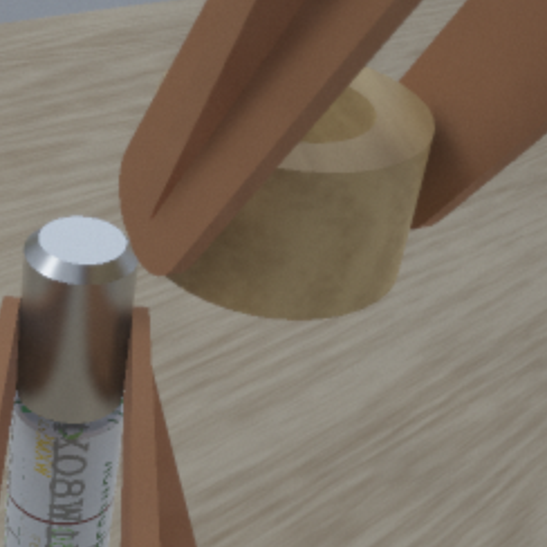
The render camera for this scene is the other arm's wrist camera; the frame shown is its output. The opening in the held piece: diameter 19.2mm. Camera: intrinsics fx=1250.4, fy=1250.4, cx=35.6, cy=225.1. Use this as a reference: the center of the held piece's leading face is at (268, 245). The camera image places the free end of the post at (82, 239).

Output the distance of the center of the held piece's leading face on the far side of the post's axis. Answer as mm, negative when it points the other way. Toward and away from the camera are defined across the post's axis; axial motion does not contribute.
-10.2
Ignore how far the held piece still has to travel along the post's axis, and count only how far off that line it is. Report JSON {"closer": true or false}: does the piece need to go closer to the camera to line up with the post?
{"closer": false}
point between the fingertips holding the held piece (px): (261, 214)
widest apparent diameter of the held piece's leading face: 261 px
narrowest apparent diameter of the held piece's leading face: 135 px
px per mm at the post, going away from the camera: 3.9
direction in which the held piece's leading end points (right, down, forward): [-0.05, 0.85, 0.53]
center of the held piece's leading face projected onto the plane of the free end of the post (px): (257, 305)
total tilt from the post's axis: 0.0 deg
